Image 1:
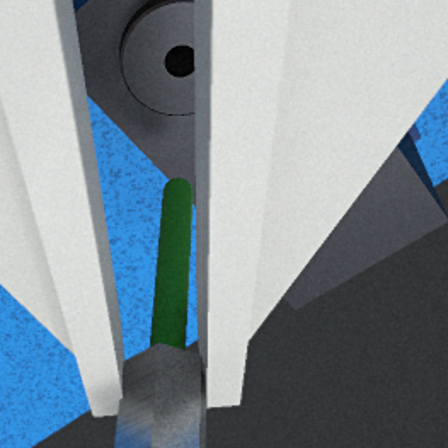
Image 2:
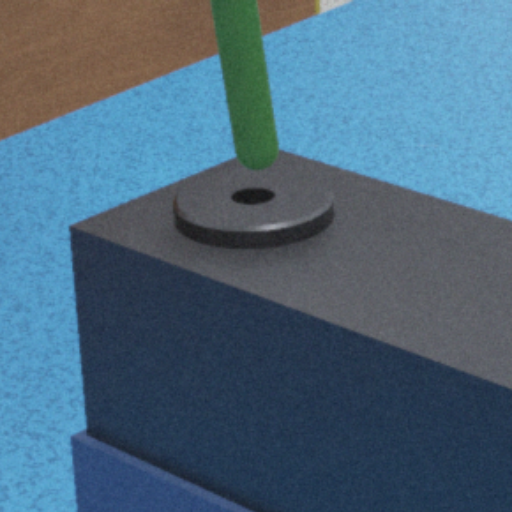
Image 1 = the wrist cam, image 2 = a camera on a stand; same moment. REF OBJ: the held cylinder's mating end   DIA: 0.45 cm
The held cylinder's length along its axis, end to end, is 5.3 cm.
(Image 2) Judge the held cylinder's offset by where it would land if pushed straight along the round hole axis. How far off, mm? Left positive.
-0.8 mm
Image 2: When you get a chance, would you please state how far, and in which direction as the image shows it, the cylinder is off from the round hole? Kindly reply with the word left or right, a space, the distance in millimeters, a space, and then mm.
right 0.8 mm
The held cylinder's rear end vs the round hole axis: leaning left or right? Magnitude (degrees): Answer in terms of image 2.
6 degrees left
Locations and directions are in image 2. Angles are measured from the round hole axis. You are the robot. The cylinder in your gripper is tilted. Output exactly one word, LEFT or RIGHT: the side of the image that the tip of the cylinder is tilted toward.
RIGHT
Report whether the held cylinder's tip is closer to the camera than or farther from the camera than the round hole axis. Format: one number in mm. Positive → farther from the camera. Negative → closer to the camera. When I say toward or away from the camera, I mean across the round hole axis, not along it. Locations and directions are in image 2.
-14.3
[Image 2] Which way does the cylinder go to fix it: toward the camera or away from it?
Away from the camera, 14.3 mm.
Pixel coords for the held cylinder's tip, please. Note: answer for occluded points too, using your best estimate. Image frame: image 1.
(178, 184)
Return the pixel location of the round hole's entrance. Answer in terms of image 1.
(181, 61)
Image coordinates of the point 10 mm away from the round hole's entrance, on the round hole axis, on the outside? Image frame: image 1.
(186, 98)
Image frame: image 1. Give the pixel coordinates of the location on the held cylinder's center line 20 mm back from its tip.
(172, 275)
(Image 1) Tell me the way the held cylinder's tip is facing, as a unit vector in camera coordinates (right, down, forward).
[0.08, -0.77, 0.63]
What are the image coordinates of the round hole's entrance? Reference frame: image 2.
(253, 196)
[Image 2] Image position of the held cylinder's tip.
(260, 168)
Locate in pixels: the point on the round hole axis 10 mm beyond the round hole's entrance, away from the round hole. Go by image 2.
(249, 107)
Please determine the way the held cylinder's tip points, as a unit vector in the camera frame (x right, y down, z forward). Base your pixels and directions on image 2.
[0.16, 0.86, 0.49]
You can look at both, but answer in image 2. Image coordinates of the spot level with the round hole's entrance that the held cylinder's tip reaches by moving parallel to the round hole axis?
(263, 248)
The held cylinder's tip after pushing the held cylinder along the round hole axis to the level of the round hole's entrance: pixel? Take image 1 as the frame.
(174, 150)
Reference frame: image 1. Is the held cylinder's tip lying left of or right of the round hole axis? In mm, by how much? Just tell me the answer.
2.7 mm left
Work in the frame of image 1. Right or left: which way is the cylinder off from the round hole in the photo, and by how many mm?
Left, 2.7 mm
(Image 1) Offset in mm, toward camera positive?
-14.1 mm
